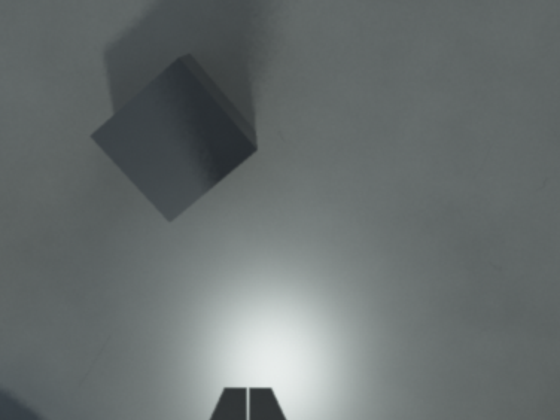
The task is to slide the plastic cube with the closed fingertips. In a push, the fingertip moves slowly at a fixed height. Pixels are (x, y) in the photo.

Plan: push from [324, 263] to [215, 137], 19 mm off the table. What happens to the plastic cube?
It slides, and turns counterclockwise by about 25° (seen from above).
